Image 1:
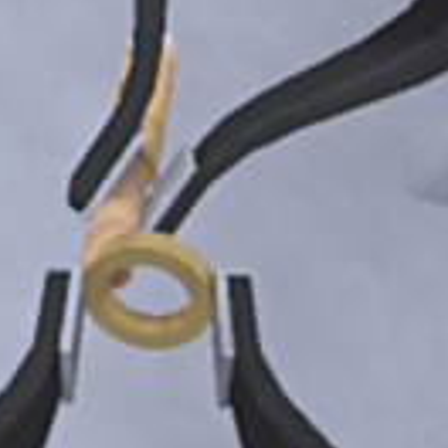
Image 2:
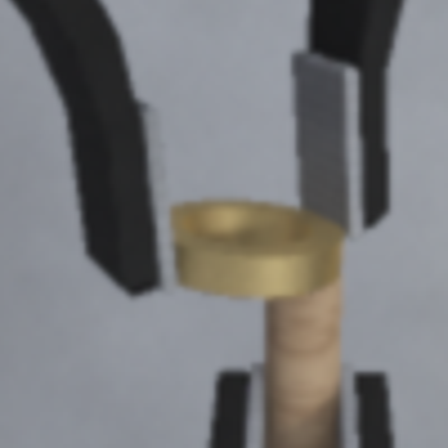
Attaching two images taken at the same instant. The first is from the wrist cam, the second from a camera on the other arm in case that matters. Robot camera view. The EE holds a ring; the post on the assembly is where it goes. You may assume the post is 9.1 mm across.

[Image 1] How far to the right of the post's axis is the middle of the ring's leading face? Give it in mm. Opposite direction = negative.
7.7
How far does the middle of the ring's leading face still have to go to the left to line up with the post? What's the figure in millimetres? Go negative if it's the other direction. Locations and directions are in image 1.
7.7
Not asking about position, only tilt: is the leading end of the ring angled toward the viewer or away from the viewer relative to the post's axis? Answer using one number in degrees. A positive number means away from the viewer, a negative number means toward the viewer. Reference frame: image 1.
-1
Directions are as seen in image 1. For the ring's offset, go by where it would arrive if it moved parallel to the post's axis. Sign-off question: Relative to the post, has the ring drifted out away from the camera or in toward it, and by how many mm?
In toward the camera, 1.3 mm
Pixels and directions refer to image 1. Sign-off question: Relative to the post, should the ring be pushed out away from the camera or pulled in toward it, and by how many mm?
Out away from the camera, 1.3 mm
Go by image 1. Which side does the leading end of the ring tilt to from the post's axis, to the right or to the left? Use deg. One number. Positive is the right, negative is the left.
5
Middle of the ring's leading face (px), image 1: (151, 282)
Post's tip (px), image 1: (105, 275)
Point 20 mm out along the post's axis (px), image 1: (86, 363)
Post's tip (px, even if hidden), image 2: (303, 260)
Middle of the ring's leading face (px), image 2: (244, 265)
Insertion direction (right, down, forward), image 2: [-0.01, 0.94, 0.35]
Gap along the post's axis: 1.2 mm
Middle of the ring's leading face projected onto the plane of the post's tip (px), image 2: (244, 274)
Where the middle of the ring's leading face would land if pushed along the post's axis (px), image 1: (151, 277)
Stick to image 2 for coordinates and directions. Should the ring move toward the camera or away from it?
away
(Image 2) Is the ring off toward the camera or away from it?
toward
